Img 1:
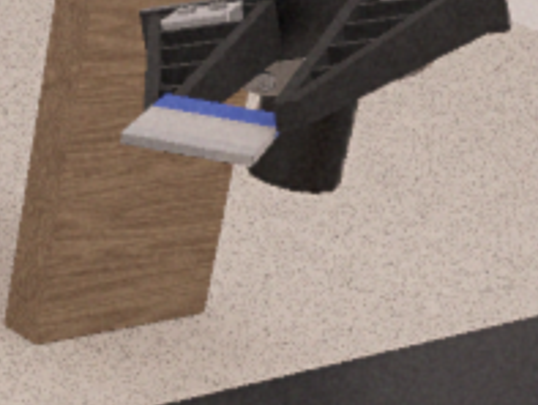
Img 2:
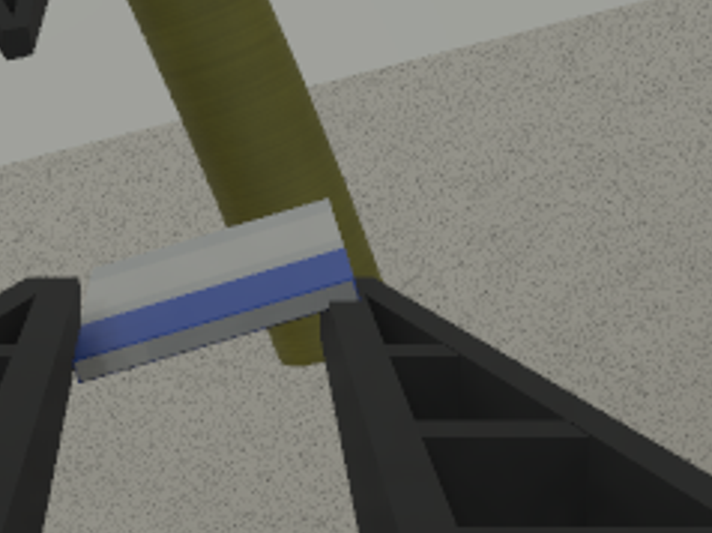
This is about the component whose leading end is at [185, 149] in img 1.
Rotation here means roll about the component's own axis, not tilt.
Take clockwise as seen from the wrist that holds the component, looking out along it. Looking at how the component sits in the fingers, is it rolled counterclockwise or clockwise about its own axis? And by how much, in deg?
17 degrees counterclockwise
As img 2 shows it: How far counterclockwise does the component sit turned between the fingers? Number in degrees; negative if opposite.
17
